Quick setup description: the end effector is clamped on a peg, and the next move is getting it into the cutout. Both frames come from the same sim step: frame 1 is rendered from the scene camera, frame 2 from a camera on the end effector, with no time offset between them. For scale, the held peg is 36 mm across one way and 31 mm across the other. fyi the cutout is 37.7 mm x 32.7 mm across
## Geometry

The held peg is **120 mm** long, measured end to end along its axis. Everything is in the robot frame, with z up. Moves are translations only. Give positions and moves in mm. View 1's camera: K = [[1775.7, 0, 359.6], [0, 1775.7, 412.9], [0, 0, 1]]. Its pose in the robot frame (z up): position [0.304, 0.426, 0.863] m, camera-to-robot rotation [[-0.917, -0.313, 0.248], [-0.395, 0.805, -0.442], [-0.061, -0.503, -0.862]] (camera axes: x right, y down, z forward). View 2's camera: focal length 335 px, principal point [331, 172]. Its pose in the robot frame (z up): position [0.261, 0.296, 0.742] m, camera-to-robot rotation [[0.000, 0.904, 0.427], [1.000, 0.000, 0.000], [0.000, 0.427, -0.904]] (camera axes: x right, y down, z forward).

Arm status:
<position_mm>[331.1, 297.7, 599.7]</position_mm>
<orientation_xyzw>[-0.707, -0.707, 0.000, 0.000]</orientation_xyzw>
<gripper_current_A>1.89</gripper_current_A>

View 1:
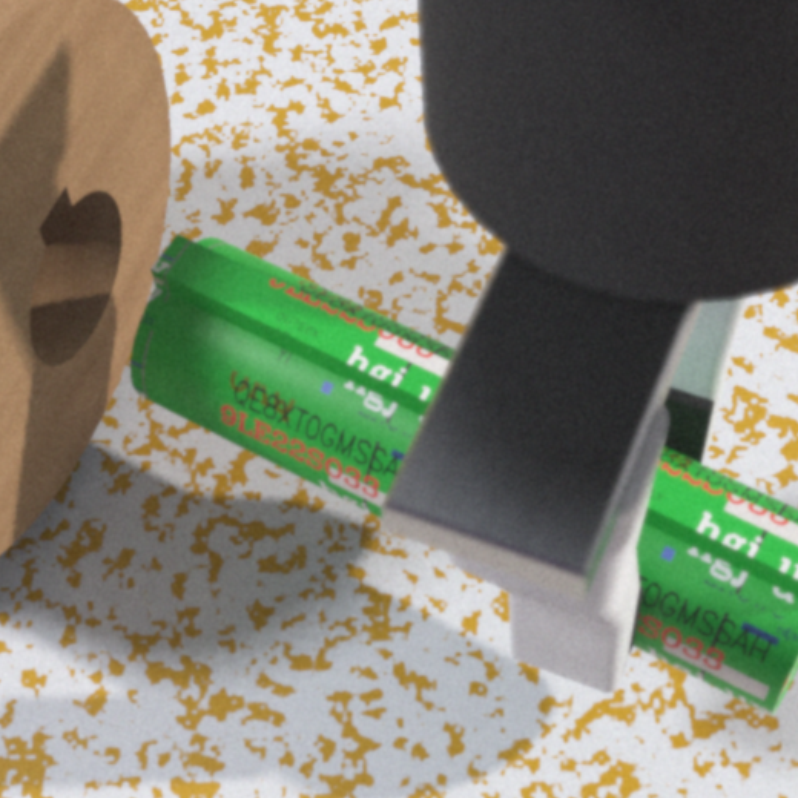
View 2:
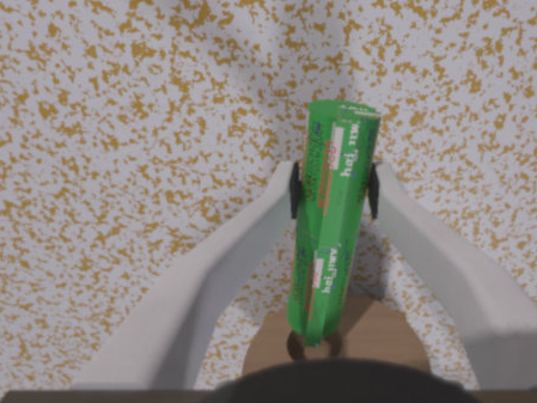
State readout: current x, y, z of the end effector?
[331.1, 297.7, 599.7]

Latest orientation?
[-0.707, -0.707, 0.000, 0.000]

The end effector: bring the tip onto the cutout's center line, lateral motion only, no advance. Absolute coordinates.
[331.1, 297.6, 601.2]
